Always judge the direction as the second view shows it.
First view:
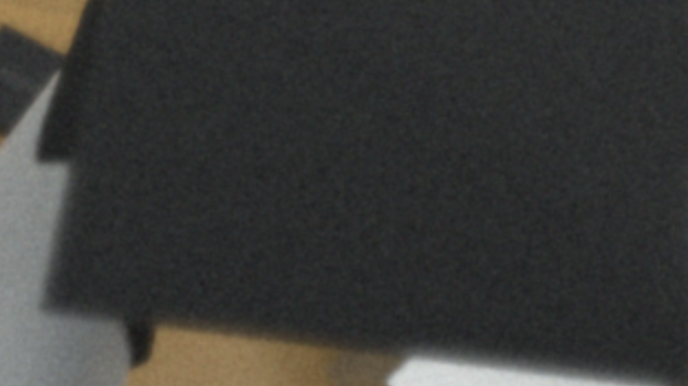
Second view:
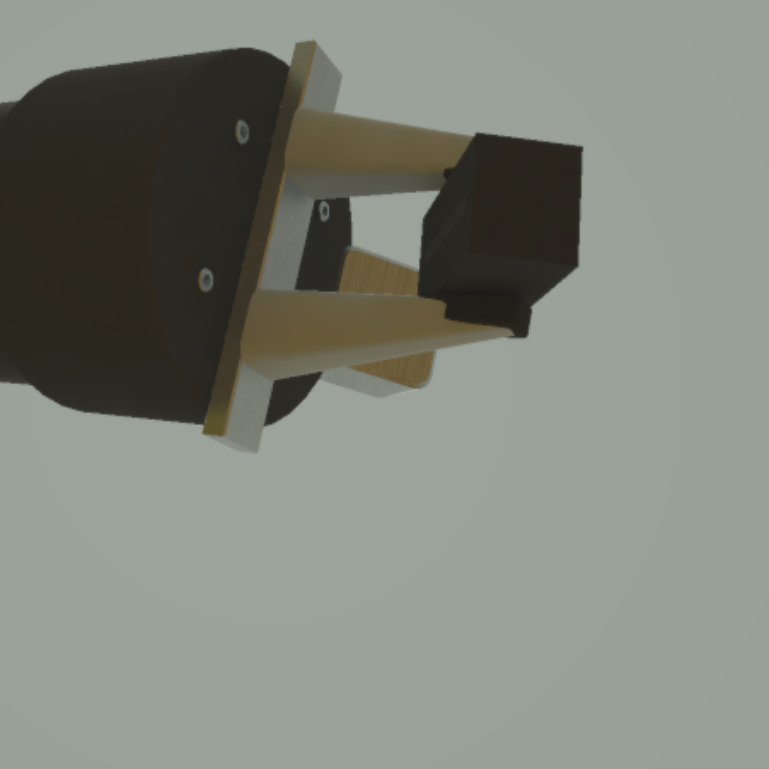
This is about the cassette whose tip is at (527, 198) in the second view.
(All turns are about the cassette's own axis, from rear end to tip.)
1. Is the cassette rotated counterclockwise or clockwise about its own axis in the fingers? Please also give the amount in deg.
Counterclockwise, 7°

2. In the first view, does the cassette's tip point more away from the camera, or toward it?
Away
